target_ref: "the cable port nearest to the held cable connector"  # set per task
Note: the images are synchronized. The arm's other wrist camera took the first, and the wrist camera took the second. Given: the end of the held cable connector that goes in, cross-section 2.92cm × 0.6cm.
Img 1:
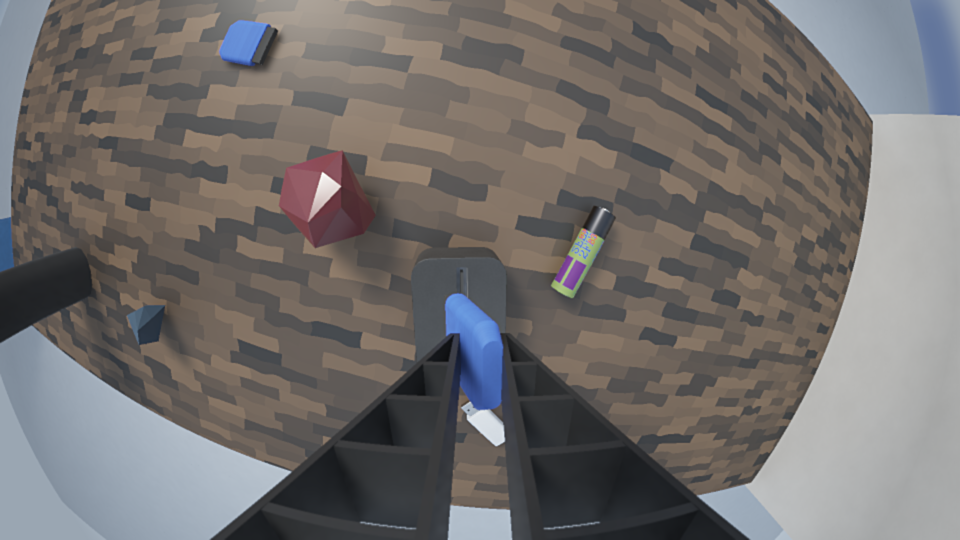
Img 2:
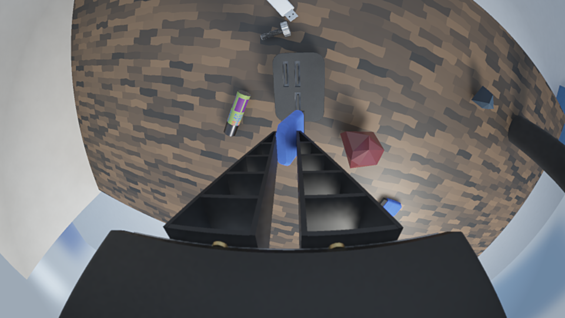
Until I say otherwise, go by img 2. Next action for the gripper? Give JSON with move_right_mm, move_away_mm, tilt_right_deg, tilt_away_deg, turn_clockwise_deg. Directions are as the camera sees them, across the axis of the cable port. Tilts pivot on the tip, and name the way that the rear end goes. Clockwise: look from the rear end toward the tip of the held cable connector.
{"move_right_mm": -7.6, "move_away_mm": -1.9, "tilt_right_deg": 15, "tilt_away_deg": -4, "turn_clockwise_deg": 0}
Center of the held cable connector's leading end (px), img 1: (451, 326)
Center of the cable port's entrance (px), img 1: (462, 291)
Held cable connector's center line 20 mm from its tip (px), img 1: (466, 345)
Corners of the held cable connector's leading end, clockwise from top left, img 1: (443, 295), (457, 293), (459, 355), (446, 357)
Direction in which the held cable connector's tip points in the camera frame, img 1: [-0.36, -0.21, 0.91]
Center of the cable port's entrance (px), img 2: (297, 105)
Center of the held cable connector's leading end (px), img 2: (301, 126)
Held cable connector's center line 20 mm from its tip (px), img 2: (293, 134)
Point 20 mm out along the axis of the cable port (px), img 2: (296, 109)
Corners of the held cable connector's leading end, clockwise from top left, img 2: (298, 110), (304, 110), (304, 141), (298, 140)
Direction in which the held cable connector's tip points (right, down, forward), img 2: [0.39, -0.48, 0.78]
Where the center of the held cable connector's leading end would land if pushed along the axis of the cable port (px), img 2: (304, 107)
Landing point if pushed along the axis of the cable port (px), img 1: (450, 286)
